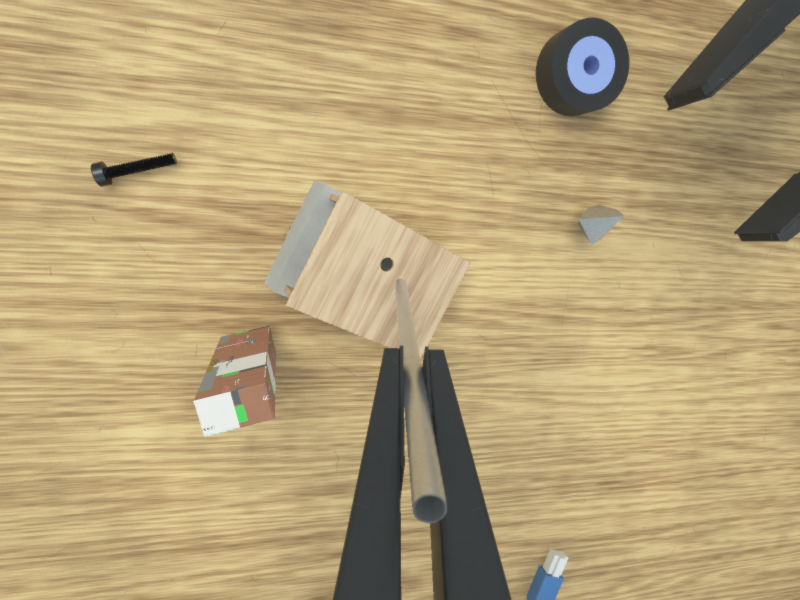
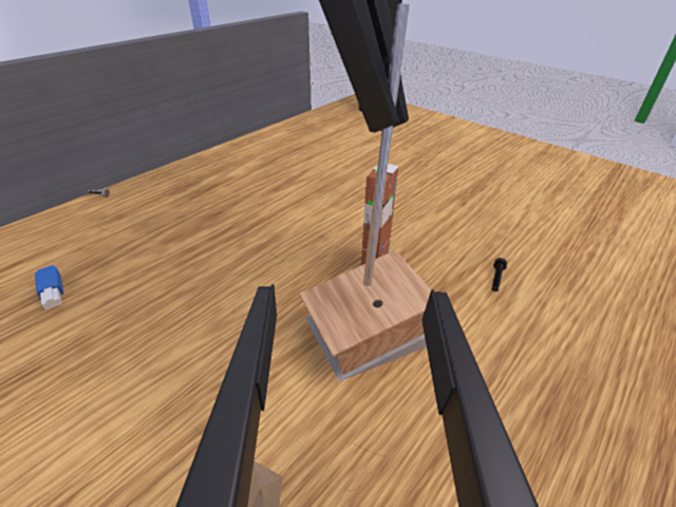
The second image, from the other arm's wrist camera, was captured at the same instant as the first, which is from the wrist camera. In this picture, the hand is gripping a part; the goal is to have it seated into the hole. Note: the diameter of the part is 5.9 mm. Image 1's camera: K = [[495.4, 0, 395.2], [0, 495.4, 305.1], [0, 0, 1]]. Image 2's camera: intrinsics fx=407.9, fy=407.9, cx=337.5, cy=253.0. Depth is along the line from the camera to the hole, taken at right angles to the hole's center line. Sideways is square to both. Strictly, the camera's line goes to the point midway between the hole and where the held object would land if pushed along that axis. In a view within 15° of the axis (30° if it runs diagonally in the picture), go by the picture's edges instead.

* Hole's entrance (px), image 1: (387, 264)
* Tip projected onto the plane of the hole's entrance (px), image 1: (387, 276)
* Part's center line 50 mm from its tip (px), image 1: (404, 315)
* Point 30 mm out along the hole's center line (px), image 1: (411, 278)
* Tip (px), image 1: (400, 284)
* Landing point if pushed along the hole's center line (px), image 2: (370, 300)
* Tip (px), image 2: (367, 283)
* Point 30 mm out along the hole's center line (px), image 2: (373, 273)
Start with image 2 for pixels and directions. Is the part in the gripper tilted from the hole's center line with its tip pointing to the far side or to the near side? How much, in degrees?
Near side, 15.9°
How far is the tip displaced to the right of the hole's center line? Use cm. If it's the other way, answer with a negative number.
-0.5
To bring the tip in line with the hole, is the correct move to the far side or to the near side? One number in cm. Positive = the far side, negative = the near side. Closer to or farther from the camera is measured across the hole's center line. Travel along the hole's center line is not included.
-0.4
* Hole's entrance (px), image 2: (377, 303)
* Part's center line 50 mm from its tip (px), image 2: (376, 213)
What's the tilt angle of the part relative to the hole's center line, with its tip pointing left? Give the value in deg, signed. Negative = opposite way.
14.0
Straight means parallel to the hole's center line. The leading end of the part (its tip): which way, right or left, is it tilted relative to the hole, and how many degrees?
Left, 14.0°
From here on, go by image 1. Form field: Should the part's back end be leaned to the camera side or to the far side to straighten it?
The back end should be leaned 18.5° to the far side.
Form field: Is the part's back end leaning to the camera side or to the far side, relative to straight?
The back end leans 18.5° to the camera side.
